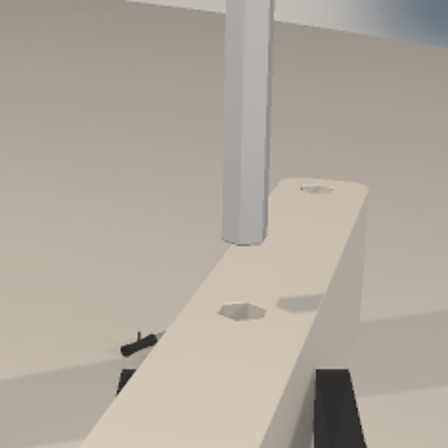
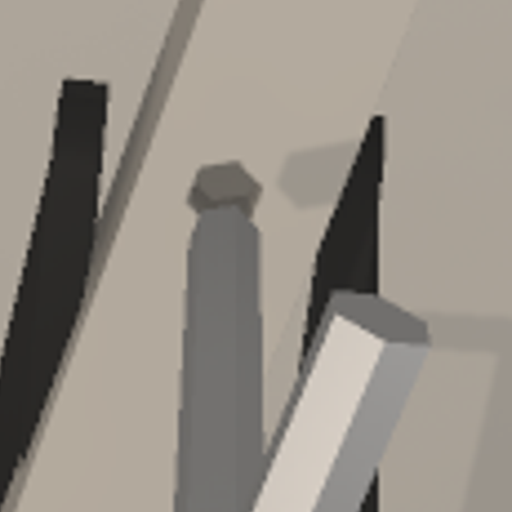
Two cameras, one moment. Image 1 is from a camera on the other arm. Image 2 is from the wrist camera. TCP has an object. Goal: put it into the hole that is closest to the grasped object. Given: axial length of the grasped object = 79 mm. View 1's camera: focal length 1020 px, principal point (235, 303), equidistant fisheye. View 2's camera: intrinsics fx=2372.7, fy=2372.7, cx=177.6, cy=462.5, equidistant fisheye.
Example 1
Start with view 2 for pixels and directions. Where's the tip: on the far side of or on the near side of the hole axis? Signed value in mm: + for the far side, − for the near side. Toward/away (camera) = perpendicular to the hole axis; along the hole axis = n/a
0
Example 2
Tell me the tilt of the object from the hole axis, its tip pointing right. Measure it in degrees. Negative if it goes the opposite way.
0
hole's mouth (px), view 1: (242, 310)
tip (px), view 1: (244, 240)
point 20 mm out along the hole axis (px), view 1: (246, 167)
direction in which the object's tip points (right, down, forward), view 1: [-0.02, 0.93, 0.37]
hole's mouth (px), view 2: (224, 196)
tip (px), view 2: (224, 235)
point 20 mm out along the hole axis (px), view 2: (223, 279)
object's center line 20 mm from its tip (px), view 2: (222, 326)
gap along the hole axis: 10 mm
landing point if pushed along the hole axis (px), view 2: (224, 195)
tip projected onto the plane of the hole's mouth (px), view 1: (242, 310)
